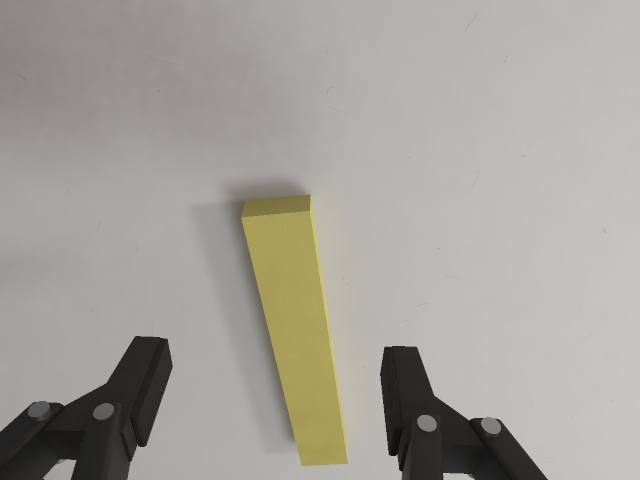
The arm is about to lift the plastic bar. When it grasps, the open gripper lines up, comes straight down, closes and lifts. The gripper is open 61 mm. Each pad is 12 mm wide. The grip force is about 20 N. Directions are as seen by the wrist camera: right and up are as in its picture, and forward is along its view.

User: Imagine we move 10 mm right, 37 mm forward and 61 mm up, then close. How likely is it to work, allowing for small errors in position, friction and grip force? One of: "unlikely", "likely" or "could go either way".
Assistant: unlikely

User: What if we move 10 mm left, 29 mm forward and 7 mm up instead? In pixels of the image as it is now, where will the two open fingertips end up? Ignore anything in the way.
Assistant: (168, 312) and (343, 319)
